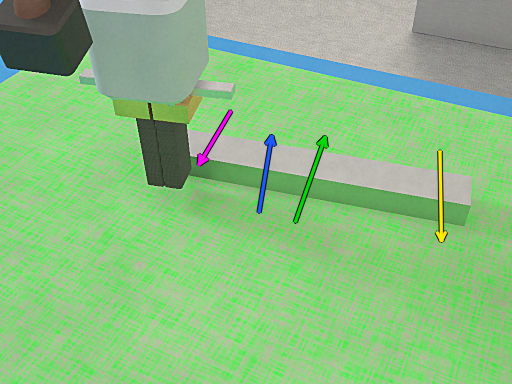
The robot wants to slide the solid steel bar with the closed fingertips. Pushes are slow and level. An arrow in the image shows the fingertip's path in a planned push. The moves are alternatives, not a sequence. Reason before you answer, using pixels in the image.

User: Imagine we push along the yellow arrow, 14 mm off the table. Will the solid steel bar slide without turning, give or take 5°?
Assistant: Center of mass: (306, 172)
Path: (439, 151) to (441, 240)
Looking along the push, its line passes 90 mm left of the center of mass.
Pushing on the left turns it clockwise.
Answer: No.

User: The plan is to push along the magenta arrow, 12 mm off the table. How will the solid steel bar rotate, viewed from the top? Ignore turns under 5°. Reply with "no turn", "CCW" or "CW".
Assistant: Center of mass: (306, 172)
Path: (230, 111) to (199, 164)
Looking along the push, its line passes 74 mm right of the center of mass.
Pushing on the right turns it counterclockwise.
Answer: CCW
